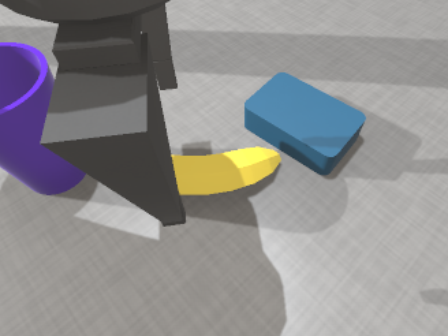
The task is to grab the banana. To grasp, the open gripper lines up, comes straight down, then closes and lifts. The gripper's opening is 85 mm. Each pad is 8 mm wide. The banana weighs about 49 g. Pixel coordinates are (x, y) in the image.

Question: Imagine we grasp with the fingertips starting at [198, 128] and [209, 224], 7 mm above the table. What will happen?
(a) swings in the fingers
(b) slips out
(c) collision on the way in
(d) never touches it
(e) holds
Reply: e
